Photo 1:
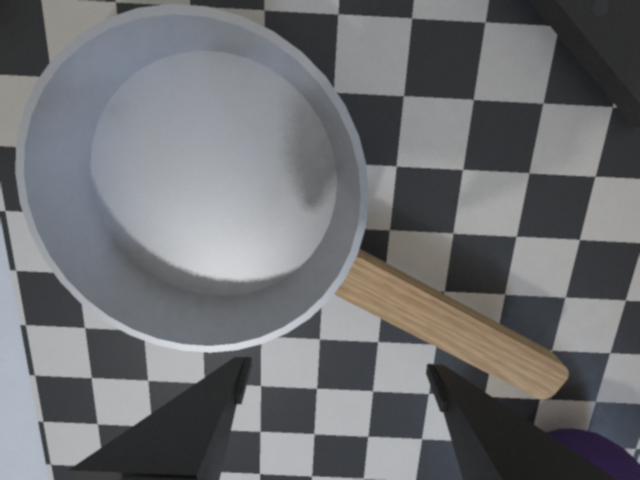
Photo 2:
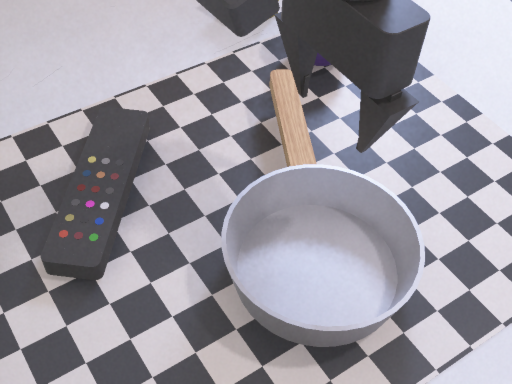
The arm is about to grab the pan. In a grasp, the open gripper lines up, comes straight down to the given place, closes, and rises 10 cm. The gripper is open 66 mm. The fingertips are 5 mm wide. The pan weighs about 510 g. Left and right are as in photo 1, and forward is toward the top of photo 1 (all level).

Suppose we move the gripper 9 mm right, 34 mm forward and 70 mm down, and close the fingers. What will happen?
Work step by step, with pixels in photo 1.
Open fingertips: [288, 225] and [418, 230]
Their height above the table: 14 mm
Way in: clear.
The fingers overlap it by 28 mm from their tips.
Width at the pads: 10 mm
Once gripped, the pads press on it about 20° from head-on.
Weight: about 510 g
Center of mass: [226, 196], 61 mm horizontally from the middle of where it's gripped
That's more twist than the pads can resist.
Answer: It swings in the fingers, since they grip too far from its center of mass.
